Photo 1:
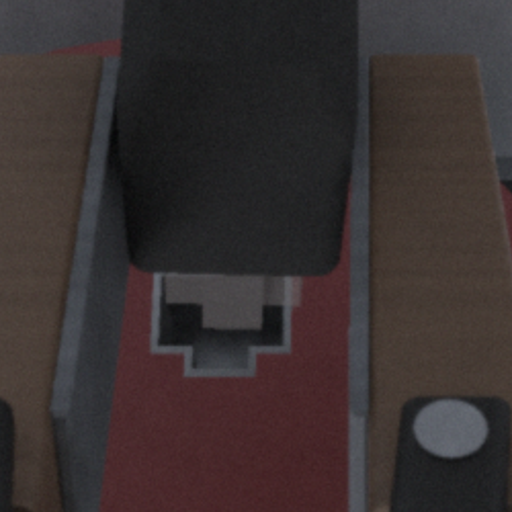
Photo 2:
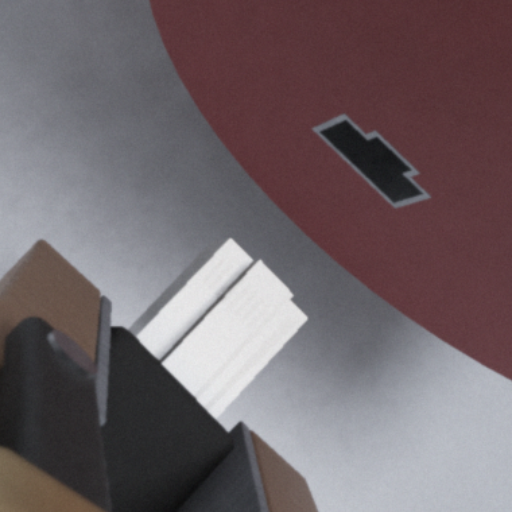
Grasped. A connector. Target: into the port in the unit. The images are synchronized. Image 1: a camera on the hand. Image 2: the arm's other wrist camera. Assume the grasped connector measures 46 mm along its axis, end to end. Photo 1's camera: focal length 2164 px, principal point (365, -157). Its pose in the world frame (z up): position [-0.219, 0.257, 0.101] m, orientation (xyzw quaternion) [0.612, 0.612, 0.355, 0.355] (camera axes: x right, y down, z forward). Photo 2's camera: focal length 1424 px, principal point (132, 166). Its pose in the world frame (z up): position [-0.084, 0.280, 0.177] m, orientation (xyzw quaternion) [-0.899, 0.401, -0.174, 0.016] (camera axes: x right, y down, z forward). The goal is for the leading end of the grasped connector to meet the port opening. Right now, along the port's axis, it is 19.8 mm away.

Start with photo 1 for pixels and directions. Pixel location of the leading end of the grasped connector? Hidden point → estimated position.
(234, 269)

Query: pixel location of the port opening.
(221, 310)

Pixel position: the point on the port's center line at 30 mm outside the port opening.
(201, 200)

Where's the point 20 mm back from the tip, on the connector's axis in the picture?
(236, 169)

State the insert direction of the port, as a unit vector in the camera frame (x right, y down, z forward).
[0.00, 0.50, 0.87]

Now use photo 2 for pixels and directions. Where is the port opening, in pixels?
(370, 162)

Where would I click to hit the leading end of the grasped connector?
(260, 277)

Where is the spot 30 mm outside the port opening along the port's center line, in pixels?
(208, 367)

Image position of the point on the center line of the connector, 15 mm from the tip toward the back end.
(163, 381)

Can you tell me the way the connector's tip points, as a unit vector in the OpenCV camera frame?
[0.68, -0.69, 0.25]

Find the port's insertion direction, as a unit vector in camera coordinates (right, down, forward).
[0.62, -0.72, 0.33]

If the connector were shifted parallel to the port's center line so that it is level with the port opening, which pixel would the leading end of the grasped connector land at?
(366, 143)

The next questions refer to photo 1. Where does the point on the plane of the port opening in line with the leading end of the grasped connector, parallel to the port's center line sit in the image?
(245, 337)

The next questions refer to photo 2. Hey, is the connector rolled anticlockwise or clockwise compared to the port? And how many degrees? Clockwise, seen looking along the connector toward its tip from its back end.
0.0 degrees

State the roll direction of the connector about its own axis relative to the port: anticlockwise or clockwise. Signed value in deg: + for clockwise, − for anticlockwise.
0.0

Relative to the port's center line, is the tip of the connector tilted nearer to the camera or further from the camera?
Nearer

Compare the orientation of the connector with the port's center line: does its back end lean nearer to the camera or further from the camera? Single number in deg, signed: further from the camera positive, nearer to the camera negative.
3.7

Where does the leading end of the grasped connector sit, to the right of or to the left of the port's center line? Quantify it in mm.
2 mm left

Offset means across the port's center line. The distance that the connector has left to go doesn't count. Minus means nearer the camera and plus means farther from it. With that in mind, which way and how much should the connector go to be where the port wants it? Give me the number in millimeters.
+3 mm

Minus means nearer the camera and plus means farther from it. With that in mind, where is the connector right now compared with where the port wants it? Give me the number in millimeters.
-3 mm

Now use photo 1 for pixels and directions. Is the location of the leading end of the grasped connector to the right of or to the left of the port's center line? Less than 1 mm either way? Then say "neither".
Right

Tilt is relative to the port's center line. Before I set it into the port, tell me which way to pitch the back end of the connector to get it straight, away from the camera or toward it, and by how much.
Toward the camera by 4.0°

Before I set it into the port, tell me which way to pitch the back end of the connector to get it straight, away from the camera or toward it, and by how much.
Toward the camera by 4.0°
